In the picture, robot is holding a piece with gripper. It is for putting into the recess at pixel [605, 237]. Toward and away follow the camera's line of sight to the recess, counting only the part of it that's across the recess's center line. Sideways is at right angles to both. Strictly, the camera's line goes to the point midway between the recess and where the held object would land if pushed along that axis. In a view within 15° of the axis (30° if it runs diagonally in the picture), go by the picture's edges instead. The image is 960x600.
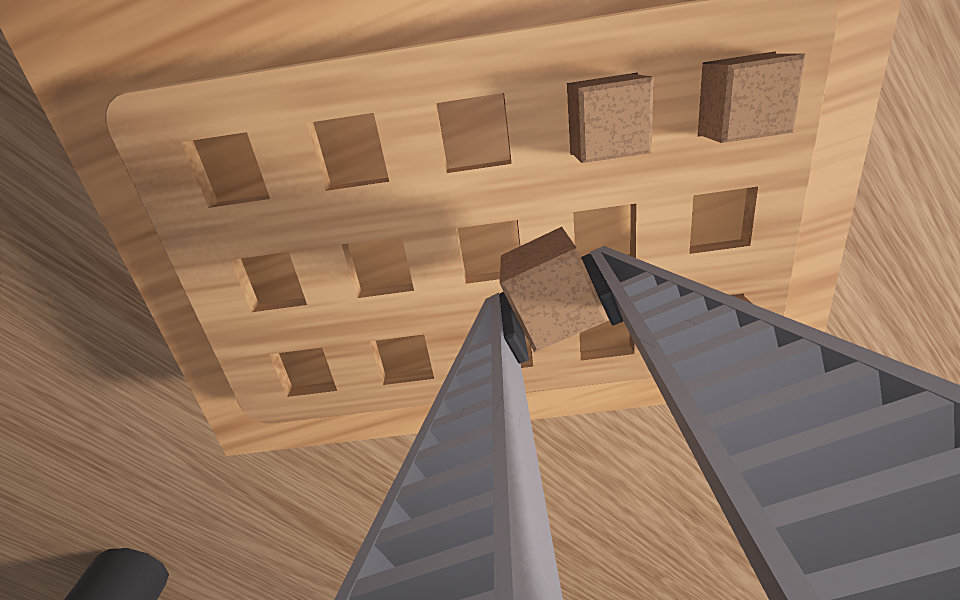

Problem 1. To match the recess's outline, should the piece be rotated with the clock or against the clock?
with
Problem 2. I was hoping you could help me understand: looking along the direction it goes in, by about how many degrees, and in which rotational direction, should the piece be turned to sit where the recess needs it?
19° clockwise
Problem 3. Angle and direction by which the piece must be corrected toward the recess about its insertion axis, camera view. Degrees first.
19° clockwise
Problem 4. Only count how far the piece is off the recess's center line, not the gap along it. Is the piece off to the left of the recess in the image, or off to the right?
It's off to the left.
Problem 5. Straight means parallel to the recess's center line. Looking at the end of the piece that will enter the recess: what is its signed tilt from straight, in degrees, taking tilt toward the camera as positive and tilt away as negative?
-10°
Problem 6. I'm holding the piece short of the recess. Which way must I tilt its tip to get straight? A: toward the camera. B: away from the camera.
A
